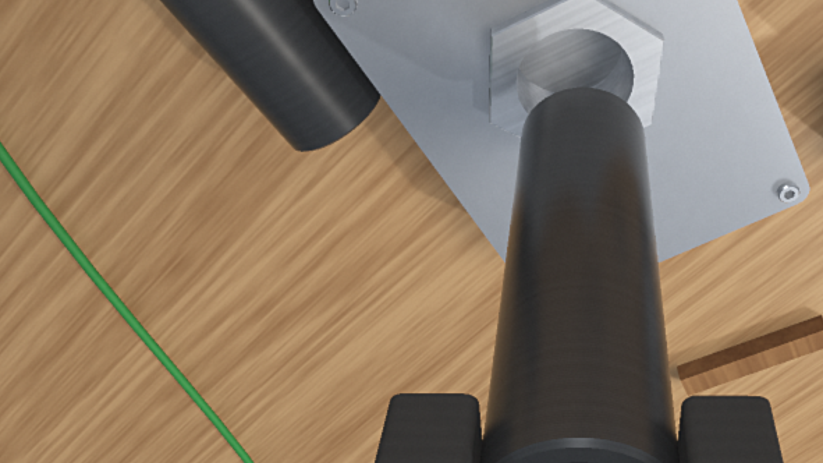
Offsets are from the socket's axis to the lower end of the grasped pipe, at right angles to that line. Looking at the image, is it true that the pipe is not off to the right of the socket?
Yes
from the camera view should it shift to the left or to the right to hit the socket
to the right
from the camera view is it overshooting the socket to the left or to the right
to the left
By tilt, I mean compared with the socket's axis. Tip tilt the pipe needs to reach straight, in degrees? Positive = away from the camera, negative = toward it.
-3°
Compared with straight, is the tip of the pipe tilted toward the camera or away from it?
The tip is tilted 3° away from the camera.
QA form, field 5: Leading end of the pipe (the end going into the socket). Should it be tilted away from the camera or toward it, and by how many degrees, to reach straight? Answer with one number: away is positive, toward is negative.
-3°
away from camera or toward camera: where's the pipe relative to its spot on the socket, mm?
away from camera, 5.0 mm
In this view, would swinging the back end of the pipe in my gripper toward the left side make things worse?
Yes
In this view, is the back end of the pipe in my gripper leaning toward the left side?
Yes
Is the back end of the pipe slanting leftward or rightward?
It slants leftward.
